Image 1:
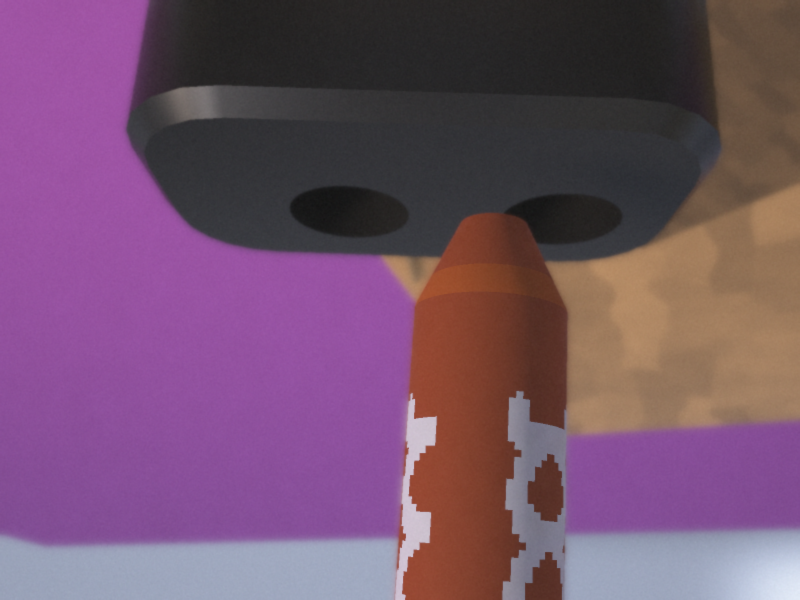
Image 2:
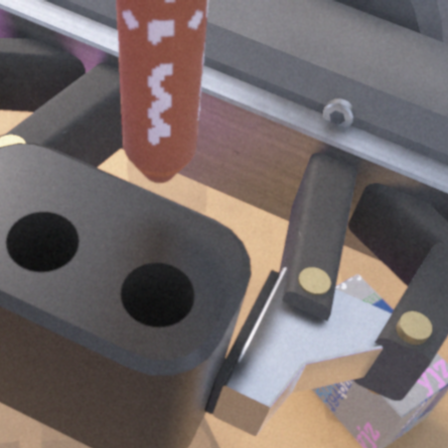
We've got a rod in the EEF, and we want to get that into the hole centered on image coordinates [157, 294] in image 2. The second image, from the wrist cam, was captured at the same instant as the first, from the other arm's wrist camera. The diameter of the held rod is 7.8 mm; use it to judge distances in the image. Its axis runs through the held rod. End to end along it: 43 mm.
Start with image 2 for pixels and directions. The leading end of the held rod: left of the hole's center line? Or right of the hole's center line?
Left

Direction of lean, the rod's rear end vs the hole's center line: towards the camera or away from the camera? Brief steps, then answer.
If it were straight, the rod would be seen about 38° from end-on
It's seen about 37° from end-on
Its rear end leans 38 - 37 = 1° towards the camera, so its tip points away from the camera
So: Towards

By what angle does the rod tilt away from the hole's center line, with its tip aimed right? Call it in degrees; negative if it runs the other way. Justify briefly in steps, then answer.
Tip at (159,170)
20 mm back along its center line: (161,34)
If it were straight, that would be at (172,30)
The difference has a component of 10.2 px left
At about 11.26 px/mm, that's 10.2 / 11.26 = 0.9 mm
Its rear end leans asin(0.9 / 20) = 3° that way, so its tip points right
So: 3

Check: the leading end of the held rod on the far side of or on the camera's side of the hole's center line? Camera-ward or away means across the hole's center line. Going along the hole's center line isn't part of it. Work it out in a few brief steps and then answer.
Image 2: tip at (159,170), hole at (157,294)
Image 1: tip at (493,226), hole at (560,220)
Let g be the gap along the axis, d the offset away from image 2's camera, and s the offset to the right in image 2
s ≈ -1.2 mm
In image 2 it looks 13.7 mm out along the axis: 0.49 g + 0.87 d + 0.01 s = 13.7
In image 1 it looks 0.1 mm out along the axis: 0.91 g - 0.41 d - 0.07 s = 0.1
Solving: g = 5.7 mm, d = 12.6 mm
So: Far side

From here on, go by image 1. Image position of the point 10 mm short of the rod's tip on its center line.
(486,415)

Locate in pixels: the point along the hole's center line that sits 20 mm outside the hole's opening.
(568,523)

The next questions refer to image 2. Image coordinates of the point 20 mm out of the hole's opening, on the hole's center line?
(170,183)

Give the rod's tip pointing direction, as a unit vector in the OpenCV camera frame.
[-0.02, 0.46, 0.89]

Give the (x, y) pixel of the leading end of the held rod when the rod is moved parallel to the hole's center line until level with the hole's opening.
(156,200)

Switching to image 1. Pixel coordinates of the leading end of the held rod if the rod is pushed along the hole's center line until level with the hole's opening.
(494,131)
